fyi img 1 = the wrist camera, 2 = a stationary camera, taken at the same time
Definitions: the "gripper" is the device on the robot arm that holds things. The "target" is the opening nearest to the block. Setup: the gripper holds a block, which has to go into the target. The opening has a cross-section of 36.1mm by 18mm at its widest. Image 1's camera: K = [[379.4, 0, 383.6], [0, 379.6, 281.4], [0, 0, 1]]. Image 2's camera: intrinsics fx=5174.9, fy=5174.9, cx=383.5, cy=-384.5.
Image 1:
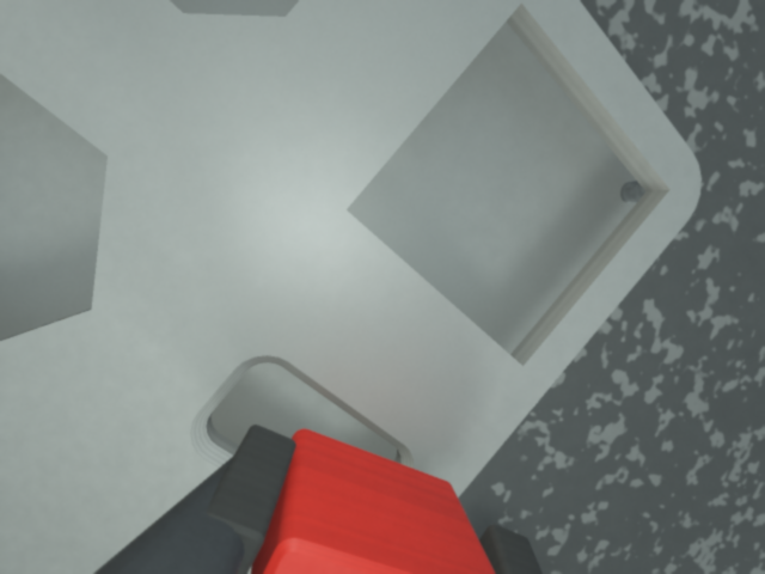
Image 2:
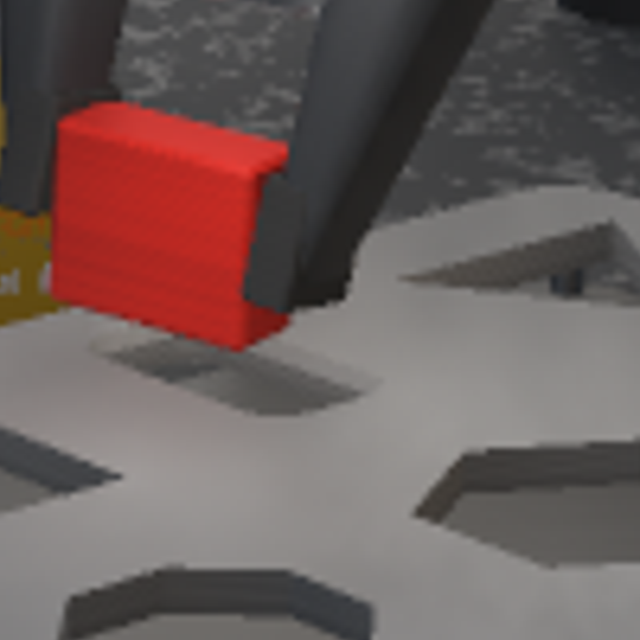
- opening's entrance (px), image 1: [309, 452]
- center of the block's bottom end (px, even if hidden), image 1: [363, 485]
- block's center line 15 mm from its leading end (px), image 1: [375, 556]
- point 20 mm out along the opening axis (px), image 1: [311, 541]
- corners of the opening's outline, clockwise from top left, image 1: [260, 356], [413, 463], [353, 535], [191, 438]
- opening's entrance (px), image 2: [233, 364]
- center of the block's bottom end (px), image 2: [168, 314]
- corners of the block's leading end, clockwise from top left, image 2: [51, 299], [101, 278], [286, 330], [237, 352]
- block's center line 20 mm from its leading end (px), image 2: [176, 166]
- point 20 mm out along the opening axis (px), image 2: [235, 214]
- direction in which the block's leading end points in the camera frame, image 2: [-0.06, 0.98, 0.21]
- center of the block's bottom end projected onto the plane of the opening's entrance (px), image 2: [168, 349]
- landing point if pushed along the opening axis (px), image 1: [360, 468]
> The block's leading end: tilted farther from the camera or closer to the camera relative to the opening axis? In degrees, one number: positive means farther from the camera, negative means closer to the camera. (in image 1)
1
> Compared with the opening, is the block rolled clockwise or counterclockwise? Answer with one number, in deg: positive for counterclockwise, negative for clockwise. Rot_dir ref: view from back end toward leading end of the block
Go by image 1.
15
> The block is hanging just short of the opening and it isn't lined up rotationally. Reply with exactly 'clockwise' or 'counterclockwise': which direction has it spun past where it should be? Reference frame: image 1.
counterclockwise
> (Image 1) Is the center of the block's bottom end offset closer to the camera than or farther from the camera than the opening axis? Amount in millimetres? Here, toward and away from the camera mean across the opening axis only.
farther, 5.4 mm
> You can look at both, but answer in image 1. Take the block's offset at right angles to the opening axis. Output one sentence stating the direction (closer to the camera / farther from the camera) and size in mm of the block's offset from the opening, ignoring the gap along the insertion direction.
The block is 5.4 mm farther from the camera.
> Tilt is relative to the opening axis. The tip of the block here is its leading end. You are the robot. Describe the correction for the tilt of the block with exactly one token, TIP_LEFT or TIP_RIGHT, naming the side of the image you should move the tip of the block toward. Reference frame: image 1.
TIP_LEFT
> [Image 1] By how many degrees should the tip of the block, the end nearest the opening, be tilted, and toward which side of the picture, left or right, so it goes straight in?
3° to the left
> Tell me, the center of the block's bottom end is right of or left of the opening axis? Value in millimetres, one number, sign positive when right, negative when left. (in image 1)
8.7
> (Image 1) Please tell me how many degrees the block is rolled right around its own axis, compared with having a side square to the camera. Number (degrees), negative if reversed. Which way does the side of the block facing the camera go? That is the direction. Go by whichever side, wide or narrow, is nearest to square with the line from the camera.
34
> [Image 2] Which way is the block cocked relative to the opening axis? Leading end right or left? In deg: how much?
left, 3 deg
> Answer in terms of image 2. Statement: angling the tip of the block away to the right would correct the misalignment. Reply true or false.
true
